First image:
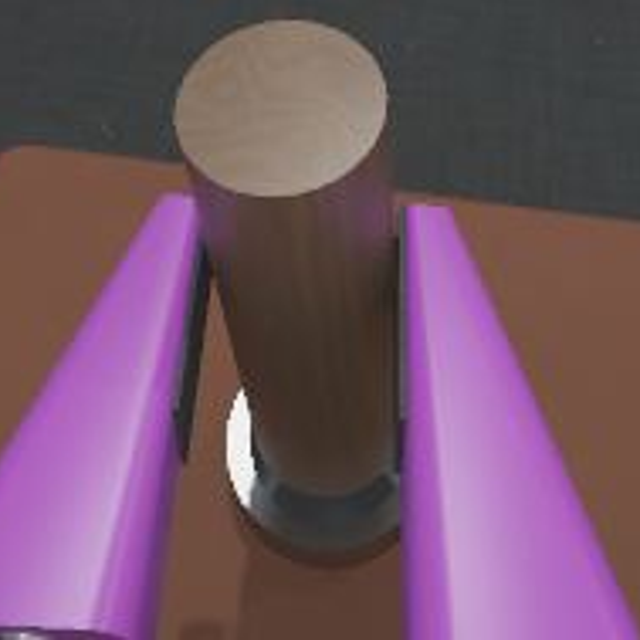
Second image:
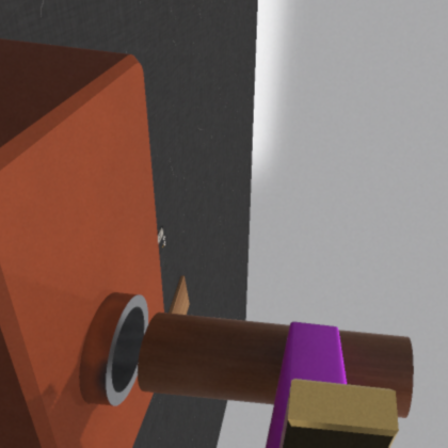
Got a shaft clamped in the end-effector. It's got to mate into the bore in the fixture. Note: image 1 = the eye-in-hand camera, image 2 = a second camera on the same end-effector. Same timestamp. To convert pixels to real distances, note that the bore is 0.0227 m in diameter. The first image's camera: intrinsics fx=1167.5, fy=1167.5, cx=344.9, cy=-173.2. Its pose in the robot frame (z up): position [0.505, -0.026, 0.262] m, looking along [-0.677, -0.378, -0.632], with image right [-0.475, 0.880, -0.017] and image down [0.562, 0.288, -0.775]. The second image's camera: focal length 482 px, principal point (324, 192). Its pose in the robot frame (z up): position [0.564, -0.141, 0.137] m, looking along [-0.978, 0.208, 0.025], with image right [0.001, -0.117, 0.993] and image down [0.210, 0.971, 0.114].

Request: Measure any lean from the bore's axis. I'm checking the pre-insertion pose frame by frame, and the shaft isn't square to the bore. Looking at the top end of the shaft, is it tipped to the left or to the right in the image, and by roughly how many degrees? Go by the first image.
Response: To the left, about 2°

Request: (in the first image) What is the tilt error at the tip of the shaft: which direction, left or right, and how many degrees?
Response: Right, 2°

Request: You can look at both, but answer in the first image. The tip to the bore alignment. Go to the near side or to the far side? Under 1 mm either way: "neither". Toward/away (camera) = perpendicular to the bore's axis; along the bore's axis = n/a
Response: neither

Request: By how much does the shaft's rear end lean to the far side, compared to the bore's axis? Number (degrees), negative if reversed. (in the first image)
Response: -1
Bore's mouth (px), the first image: (330, 435)
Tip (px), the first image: (329, 414)
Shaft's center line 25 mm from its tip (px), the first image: (315, 325)
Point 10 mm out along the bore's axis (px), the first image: (328, 402)
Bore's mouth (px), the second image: (129, 348)
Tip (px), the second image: (152, 350)
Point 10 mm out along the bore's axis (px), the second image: (165, 352)
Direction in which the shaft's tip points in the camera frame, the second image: [-1.00, -0.09, 0.02]
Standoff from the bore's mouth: 6.5 mm
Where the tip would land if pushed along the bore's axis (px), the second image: (129, 348)
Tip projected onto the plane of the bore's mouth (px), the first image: (330, 435)

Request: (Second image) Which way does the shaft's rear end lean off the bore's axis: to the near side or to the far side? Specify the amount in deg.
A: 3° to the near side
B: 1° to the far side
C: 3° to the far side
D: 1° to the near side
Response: A

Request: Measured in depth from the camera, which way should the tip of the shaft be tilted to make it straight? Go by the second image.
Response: Toward the camera
